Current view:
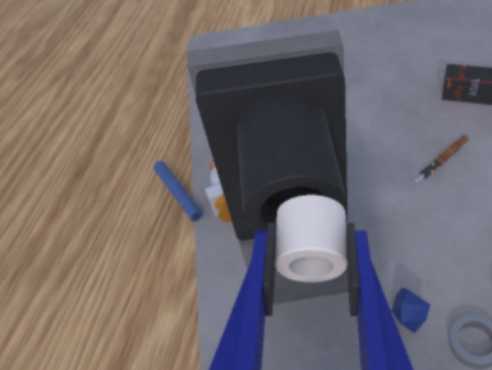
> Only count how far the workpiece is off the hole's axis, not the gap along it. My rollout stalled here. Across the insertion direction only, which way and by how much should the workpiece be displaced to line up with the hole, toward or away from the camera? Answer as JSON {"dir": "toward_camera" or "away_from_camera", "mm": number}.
{"dir": "away_from_camera", "mm": 10.6}
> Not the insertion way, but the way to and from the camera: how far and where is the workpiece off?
10.6 mm too close to the camera
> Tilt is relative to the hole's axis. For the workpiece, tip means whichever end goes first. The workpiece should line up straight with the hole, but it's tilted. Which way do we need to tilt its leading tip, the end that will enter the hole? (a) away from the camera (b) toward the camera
a
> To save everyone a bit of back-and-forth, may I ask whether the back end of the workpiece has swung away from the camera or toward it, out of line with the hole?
Away
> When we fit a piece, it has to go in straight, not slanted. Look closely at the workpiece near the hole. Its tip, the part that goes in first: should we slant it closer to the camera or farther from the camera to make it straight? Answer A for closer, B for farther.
B
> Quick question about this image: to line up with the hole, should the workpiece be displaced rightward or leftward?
It should be displaced leftward.
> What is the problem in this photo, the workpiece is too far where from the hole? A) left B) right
B
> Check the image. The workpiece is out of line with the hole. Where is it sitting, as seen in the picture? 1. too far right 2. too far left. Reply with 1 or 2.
1
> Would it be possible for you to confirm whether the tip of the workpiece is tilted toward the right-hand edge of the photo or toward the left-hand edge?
It is tilted toward the right-hand edge.
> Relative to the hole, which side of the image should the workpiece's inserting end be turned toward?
Left
